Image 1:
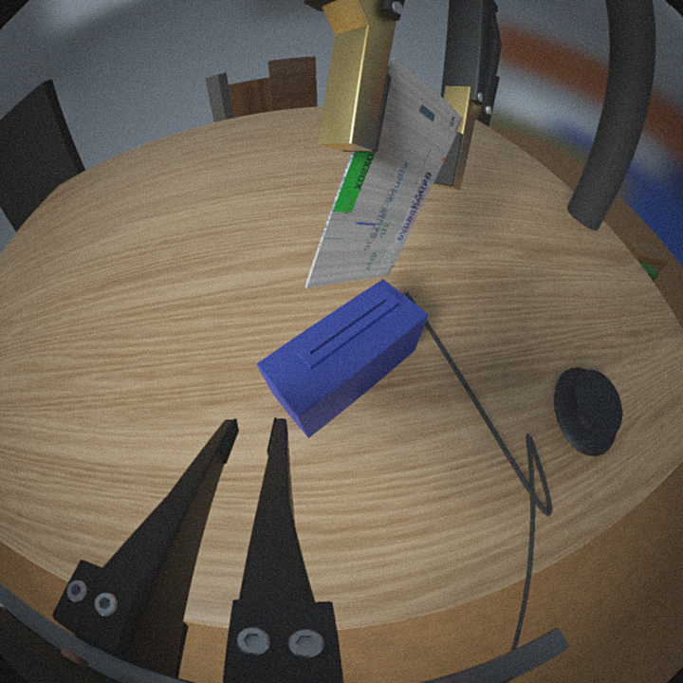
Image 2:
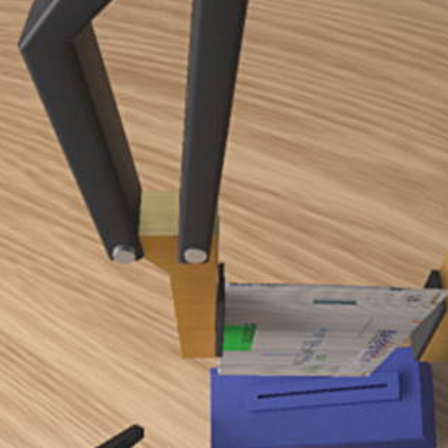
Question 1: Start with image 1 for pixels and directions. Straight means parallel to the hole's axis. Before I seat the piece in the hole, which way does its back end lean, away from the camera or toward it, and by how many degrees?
Away from the camera, by 19 degrees.
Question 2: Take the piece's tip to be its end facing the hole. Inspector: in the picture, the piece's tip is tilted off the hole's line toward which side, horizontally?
Left
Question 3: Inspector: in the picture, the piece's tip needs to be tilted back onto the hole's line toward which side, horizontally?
Right
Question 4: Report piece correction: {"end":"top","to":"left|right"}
{"end":"top","to":"left"}
